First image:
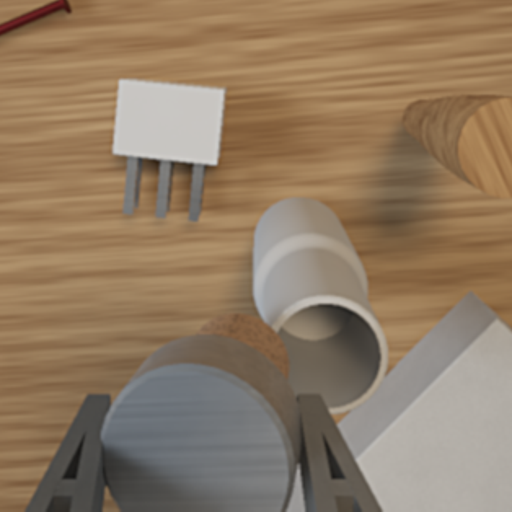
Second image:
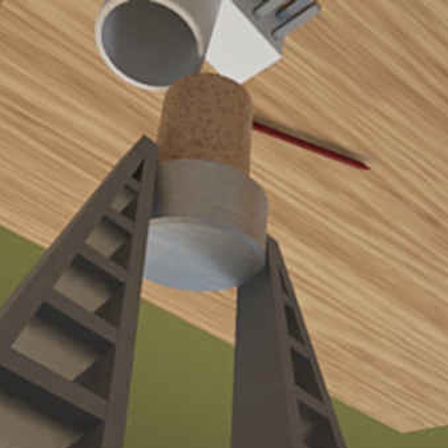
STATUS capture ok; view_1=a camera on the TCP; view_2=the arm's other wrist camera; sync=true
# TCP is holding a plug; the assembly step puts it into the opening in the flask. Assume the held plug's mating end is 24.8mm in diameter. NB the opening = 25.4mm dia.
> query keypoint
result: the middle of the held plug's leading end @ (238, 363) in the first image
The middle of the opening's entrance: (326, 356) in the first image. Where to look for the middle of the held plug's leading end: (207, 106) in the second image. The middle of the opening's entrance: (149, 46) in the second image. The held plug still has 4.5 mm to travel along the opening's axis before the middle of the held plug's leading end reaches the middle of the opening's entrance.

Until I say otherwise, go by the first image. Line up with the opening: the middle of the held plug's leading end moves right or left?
Right
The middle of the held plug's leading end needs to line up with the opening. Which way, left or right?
Right
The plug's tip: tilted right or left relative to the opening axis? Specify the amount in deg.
8° right
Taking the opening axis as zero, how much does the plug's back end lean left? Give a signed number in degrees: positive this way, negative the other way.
8
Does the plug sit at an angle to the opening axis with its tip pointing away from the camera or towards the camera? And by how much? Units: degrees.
1° away
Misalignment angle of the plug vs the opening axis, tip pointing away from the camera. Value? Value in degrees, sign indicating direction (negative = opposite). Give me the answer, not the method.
1
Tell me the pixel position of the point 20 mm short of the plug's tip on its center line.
(222, 399)
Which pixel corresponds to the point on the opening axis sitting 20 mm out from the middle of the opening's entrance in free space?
(335, 392)
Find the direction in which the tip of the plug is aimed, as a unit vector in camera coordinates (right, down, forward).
[0.21, -0.07, 0.98]
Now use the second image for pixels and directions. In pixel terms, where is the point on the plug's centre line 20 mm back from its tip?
(200, 168)
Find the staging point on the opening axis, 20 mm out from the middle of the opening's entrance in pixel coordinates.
(129, 101)
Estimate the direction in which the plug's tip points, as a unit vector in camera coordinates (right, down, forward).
[0.11, -0.92, 0.39]
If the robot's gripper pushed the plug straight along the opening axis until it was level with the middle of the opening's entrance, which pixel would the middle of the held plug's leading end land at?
(211, 94)
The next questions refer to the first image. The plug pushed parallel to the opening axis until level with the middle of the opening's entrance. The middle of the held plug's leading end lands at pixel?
(238, 355)
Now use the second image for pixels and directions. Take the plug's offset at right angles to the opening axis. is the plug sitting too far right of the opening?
yes
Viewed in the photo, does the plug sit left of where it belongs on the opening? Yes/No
No
